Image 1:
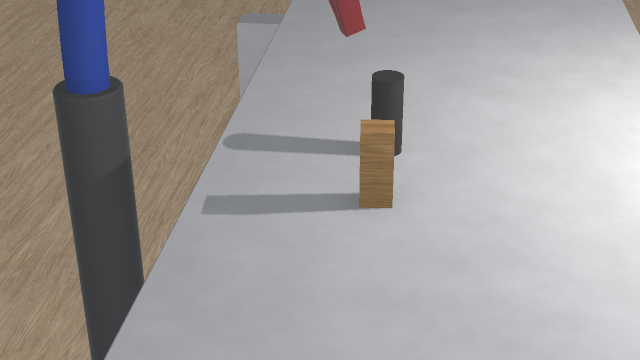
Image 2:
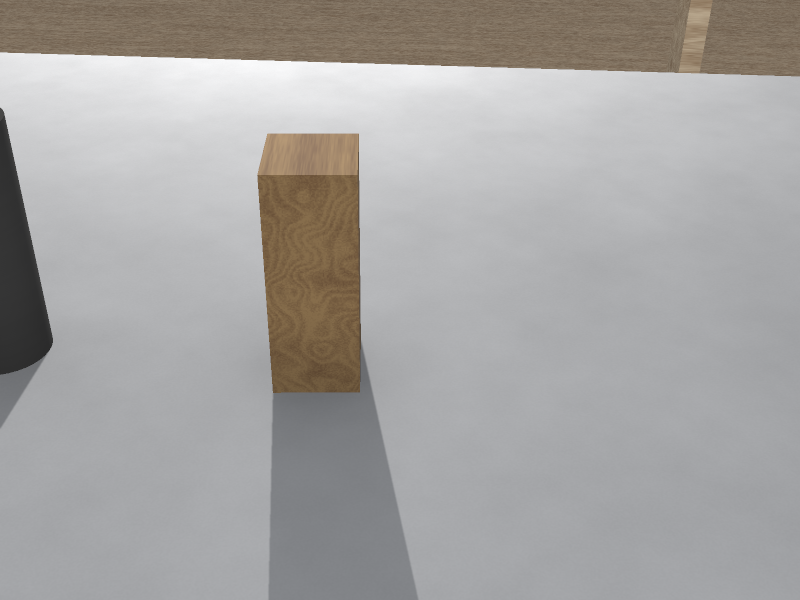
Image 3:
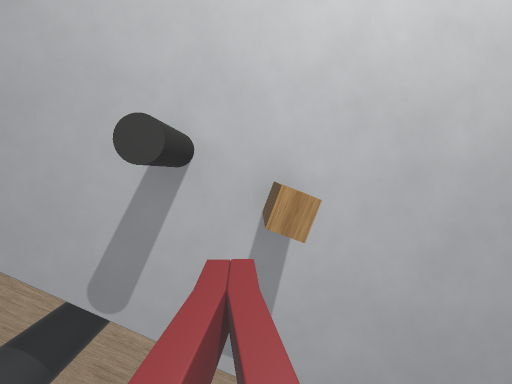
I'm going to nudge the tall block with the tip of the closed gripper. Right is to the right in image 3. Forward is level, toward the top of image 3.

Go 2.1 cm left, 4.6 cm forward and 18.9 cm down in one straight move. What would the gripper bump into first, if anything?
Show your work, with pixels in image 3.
Path of the gripper's tip: (231, 281) to (226, 171)
Height above the table: 17.6 cm to -1.3 cm
After 17.9 cm, a finger hits the table at (218, 184).
Answer: The table
